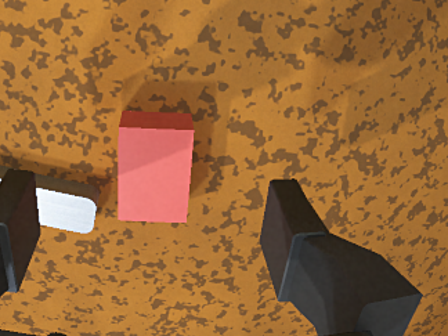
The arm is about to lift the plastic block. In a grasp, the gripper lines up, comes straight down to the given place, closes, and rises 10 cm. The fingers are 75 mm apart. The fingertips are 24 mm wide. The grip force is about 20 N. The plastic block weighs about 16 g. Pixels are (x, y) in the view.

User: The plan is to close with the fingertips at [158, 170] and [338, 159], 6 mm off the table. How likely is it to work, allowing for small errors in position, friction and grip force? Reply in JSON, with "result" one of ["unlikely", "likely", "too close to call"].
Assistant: {"result": "unlikely"}
